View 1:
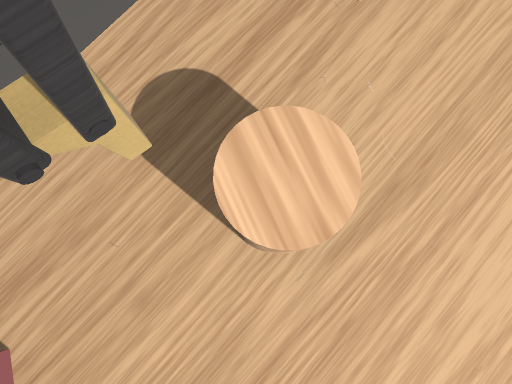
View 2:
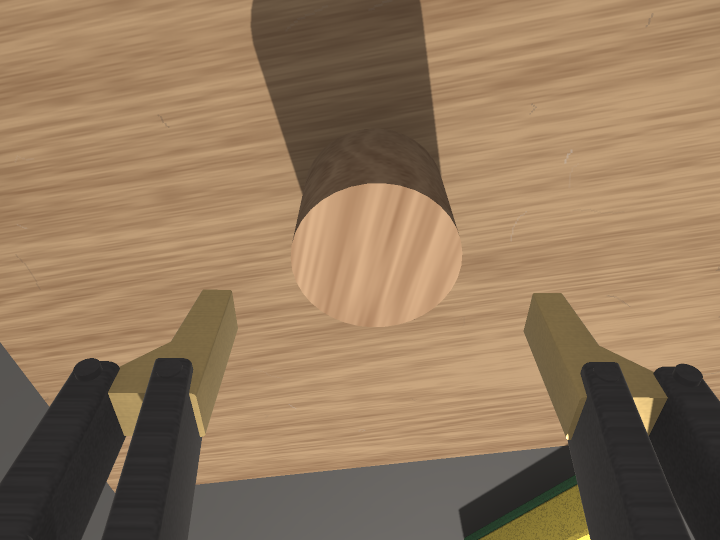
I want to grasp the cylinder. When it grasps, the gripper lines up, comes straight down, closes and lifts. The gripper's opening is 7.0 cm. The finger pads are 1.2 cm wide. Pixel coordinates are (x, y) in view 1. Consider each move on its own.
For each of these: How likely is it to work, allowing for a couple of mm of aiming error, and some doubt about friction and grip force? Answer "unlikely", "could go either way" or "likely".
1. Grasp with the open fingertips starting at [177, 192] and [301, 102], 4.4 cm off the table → could go either way
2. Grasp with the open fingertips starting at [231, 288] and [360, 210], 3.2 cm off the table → unlikely
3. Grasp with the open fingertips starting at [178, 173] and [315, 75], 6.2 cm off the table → unlikely
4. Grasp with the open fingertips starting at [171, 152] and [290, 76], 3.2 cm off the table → unlikely
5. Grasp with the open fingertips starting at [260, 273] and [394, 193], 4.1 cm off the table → unlikely
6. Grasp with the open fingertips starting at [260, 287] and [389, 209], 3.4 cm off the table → unlikely
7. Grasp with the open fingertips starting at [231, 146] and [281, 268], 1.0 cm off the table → likely
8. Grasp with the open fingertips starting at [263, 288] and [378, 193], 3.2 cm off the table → unlikely
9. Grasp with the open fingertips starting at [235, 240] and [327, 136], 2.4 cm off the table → likely
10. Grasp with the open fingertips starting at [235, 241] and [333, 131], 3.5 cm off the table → likely
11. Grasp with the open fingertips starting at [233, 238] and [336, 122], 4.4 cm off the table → likely
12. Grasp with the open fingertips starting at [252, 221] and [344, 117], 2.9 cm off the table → unlikely
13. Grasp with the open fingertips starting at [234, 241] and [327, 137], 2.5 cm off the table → likely
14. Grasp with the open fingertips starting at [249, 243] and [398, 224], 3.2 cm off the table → unlikely
